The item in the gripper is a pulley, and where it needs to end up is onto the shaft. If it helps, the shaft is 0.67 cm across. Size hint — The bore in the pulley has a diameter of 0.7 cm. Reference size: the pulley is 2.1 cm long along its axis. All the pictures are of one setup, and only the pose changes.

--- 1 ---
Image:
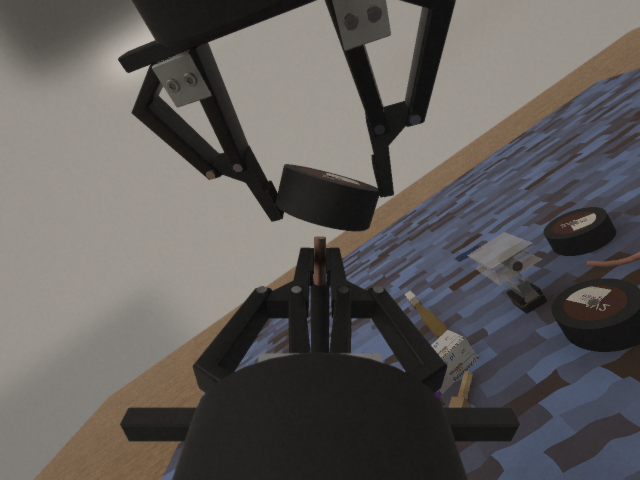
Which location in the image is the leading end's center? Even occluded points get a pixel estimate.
(322, 215)

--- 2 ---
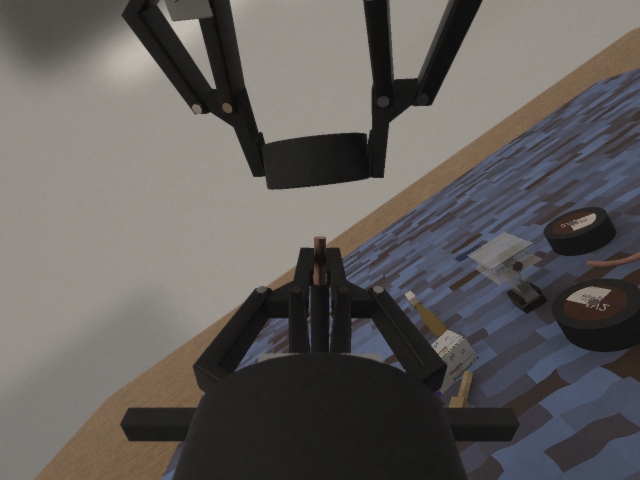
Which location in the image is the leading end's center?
(318, 183)

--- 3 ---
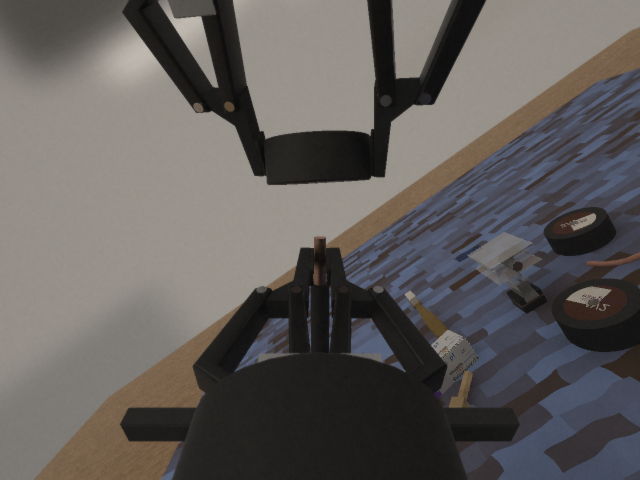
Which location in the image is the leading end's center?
(318, 182)

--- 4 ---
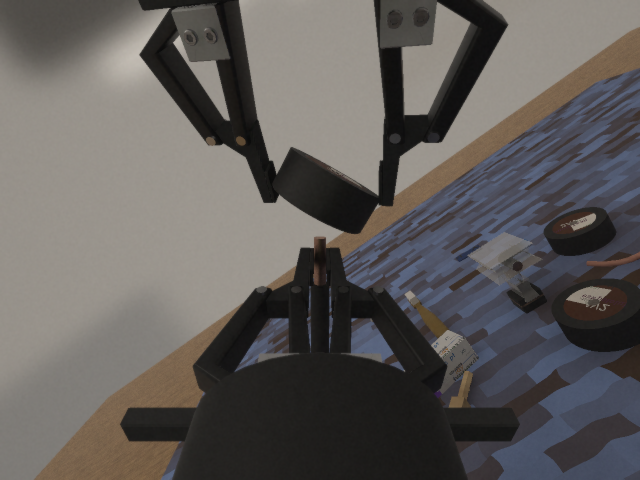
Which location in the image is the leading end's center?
(316, 208)

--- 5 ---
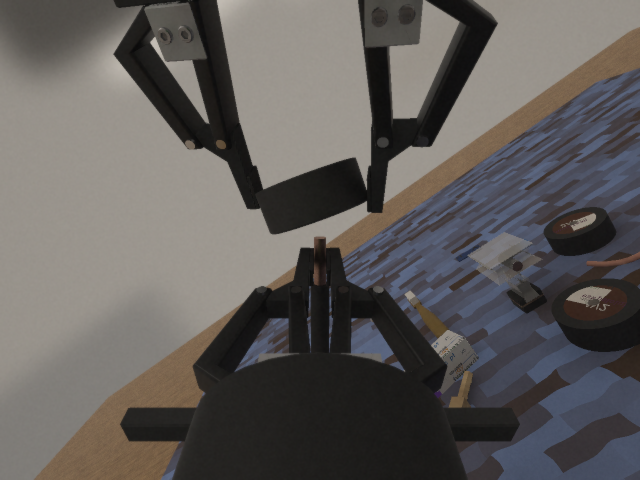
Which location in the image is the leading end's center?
(319, 216)

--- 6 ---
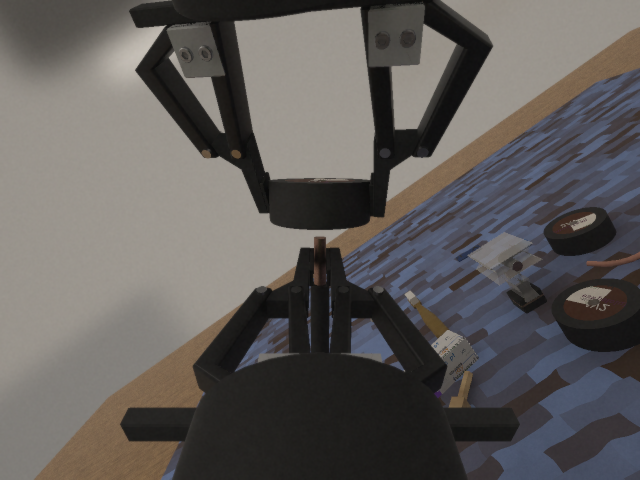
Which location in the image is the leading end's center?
(319, 220)

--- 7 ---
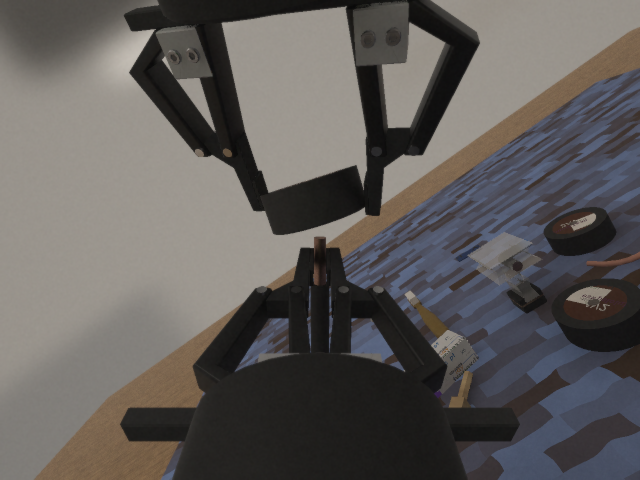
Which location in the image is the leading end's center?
(320, 218)

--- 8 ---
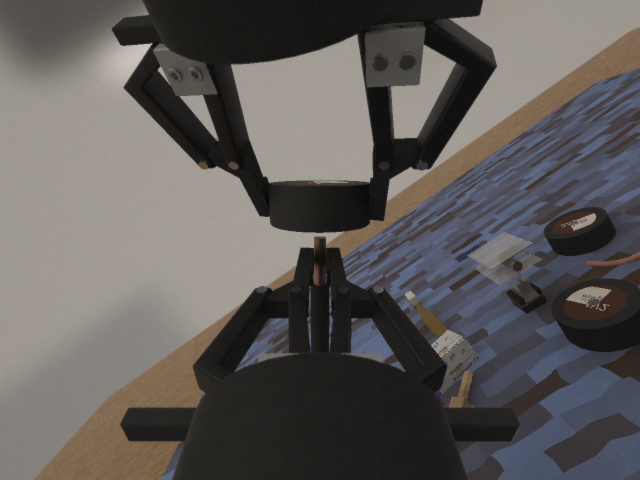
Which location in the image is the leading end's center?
(319, 223)
